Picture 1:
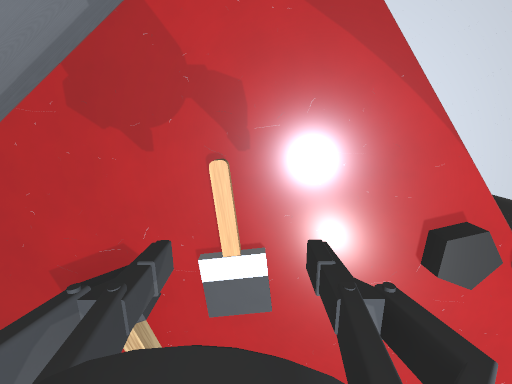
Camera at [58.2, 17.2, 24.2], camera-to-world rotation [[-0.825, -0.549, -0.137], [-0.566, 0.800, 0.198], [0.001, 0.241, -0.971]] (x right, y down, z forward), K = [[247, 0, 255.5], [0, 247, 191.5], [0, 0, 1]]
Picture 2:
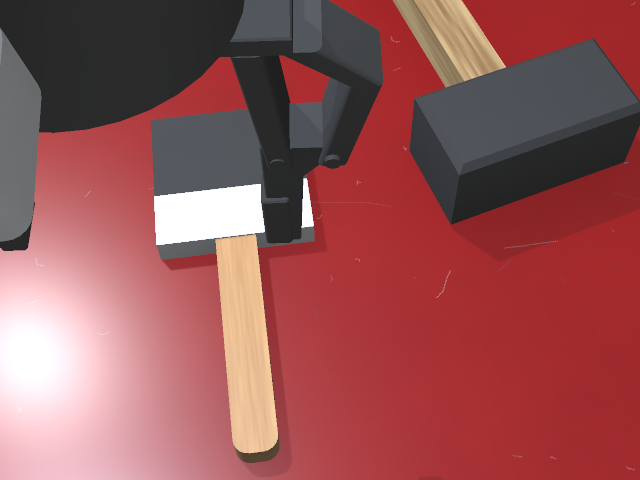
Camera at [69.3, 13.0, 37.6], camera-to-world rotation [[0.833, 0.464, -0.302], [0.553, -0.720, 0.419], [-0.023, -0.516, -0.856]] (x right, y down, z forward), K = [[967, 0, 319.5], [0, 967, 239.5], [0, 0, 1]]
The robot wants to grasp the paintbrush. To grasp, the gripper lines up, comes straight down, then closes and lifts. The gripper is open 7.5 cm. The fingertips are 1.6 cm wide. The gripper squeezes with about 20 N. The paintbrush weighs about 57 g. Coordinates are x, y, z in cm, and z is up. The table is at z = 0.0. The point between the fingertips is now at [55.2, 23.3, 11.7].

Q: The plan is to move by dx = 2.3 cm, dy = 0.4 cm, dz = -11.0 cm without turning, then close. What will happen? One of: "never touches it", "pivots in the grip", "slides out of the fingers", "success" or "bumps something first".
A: success

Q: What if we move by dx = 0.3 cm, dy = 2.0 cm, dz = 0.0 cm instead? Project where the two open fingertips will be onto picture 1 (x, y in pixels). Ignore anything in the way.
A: [151, 277] and [281, 277]

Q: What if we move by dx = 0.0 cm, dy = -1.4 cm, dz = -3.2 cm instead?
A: [198, 216] and [309, 215]
